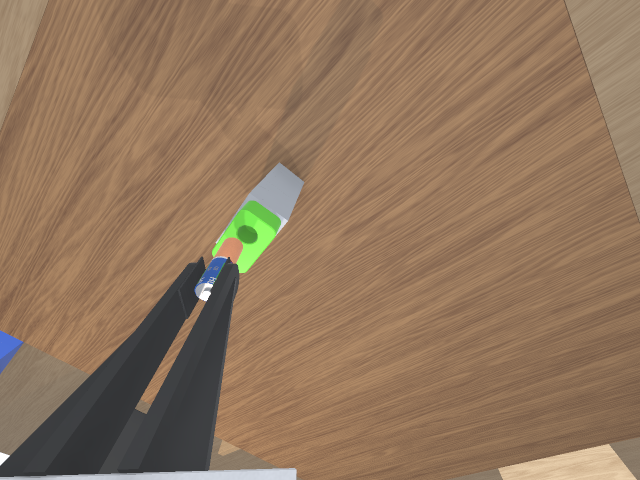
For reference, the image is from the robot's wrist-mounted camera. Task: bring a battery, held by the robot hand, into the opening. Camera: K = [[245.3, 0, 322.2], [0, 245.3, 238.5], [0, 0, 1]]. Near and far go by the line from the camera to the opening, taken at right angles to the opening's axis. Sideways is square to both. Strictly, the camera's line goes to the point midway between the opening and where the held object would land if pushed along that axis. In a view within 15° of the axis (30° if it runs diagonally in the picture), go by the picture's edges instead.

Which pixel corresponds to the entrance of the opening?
(247, 235)
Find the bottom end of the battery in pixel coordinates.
(233, 245)
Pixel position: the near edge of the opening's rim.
(252, 228)
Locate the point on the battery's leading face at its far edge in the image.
(228, 252)
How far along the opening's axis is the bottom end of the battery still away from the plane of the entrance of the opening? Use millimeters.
9.5 mm
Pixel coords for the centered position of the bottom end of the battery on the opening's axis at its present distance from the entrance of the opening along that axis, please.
(242, 241)
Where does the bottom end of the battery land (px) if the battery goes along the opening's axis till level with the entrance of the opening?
(237, 239)
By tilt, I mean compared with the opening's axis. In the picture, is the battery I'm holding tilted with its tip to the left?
Yes
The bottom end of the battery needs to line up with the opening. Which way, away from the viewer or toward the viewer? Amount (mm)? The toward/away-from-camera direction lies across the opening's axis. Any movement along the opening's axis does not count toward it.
Toward, 7.7 mm
